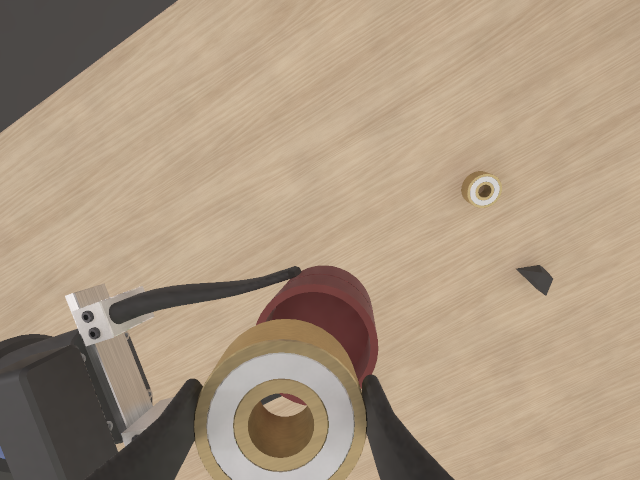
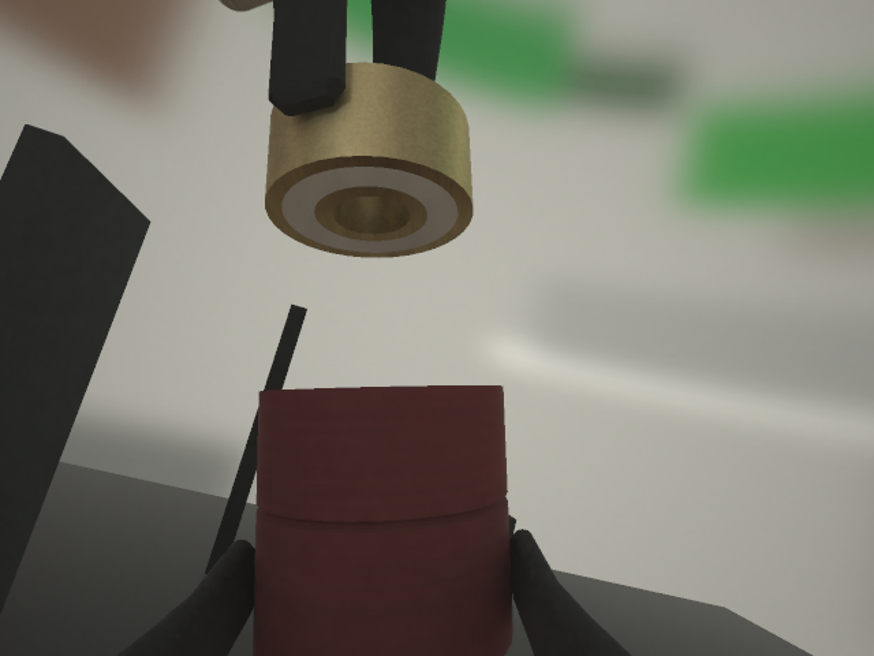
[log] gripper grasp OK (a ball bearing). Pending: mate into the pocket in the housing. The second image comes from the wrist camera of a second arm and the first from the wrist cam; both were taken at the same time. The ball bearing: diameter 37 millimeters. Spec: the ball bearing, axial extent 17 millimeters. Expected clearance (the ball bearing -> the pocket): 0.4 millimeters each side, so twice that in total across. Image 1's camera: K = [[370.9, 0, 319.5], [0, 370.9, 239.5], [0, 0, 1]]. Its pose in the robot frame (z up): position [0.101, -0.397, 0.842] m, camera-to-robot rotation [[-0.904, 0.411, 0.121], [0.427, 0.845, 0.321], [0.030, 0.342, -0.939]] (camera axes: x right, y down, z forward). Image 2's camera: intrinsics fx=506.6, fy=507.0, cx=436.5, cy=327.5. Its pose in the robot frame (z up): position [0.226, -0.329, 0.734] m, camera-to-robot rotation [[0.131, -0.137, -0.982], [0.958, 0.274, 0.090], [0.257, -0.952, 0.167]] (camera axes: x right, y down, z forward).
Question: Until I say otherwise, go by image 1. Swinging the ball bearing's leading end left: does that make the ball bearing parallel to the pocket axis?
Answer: no
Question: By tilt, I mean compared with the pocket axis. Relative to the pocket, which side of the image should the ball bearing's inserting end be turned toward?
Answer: Right
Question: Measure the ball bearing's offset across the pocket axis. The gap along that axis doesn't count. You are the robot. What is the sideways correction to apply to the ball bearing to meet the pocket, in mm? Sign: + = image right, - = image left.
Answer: +4.1 mm
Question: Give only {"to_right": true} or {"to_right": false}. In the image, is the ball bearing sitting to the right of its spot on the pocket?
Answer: {"to_right": false}
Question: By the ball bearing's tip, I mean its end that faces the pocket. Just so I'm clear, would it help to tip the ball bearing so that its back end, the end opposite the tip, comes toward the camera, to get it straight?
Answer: No
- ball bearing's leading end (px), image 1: (285, 389)
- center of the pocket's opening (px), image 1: (314, 346)
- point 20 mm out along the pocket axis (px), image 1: (307, 372)
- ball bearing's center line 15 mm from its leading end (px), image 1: (281, 420)
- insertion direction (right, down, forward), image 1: [0.09, -0.09, 0.99]
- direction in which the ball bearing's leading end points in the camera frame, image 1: [-0.04, -0.04, 1.00]
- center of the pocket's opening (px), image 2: (384, 389)
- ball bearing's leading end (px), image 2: (371, 216)
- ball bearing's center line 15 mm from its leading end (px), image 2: (372, 145)
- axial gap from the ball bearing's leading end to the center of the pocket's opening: 31.2 mm
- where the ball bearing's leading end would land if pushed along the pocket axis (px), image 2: (372, 389)
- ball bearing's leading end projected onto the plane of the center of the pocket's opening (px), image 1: (302, 345)
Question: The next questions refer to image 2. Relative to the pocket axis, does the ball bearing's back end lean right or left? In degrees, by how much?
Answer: right, 1°
